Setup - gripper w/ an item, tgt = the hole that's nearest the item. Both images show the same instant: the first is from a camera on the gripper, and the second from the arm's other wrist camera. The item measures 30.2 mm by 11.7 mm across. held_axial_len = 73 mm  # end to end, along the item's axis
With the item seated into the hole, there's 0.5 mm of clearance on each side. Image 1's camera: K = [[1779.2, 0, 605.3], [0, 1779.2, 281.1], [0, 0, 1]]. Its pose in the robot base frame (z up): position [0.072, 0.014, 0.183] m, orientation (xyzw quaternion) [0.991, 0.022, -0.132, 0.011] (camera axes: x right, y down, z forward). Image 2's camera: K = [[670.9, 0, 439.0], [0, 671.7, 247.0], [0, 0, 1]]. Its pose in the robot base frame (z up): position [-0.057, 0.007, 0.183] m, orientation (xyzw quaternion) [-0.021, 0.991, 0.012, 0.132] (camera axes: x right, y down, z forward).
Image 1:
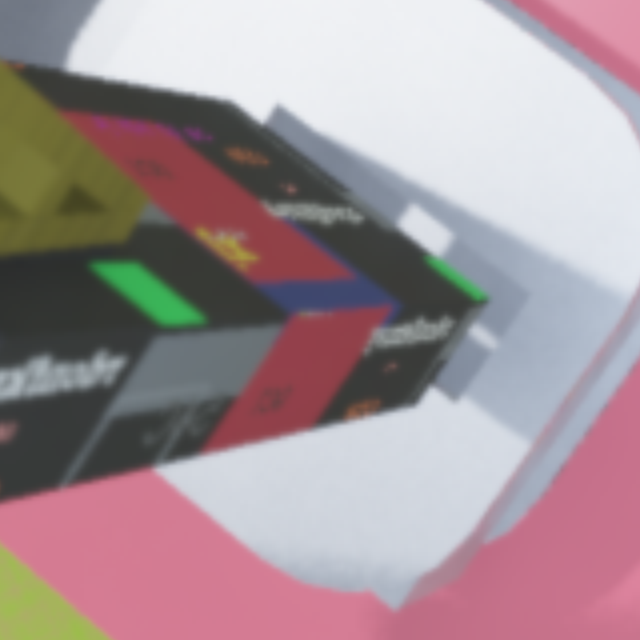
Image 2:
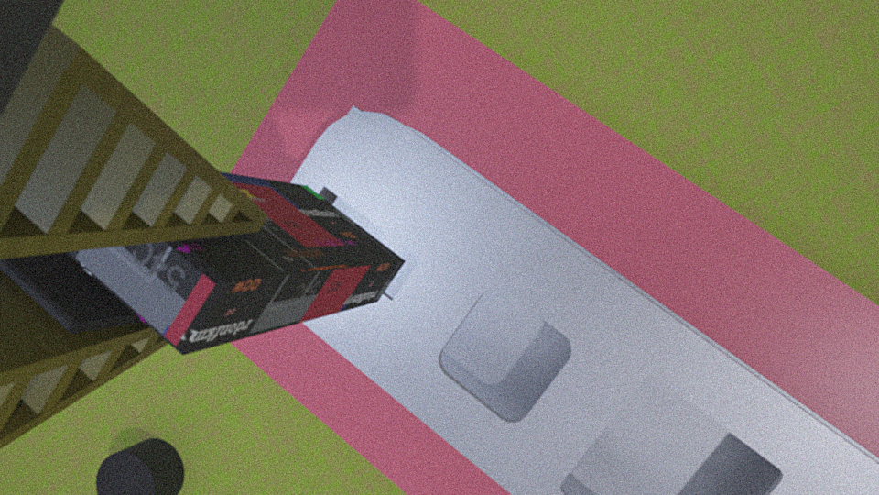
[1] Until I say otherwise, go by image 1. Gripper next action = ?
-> It's lined up and straight, so guide it straight in.
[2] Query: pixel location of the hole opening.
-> (365, 250)
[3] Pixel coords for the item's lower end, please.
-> (327, 250)
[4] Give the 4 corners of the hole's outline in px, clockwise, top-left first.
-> (277, 100), (531, 294), (455, 404), (207, 209)
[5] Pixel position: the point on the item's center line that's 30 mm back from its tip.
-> (157, 251)
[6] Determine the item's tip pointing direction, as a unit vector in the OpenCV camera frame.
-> [0.26, -0.02, 0.96]
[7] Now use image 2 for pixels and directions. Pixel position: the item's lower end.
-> (343, 242)
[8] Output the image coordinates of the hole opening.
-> (357, 242)
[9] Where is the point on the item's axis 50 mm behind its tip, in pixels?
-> (221, 246)
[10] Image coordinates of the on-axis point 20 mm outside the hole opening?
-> (322, 243)
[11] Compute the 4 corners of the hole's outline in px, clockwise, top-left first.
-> (324, 185), (420, 259), (391, 300), (297, 226)
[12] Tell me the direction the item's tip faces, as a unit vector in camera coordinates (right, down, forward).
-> [0.26, -0.02, 0.96]
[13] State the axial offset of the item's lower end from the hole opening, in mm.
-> 8.5 mm
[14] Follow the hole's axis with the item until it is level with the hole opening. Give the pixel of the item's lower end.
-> (357, 242)
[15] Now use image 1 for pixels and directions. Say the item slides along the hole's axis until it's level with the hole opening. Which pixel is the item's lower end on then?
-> (365, 250)
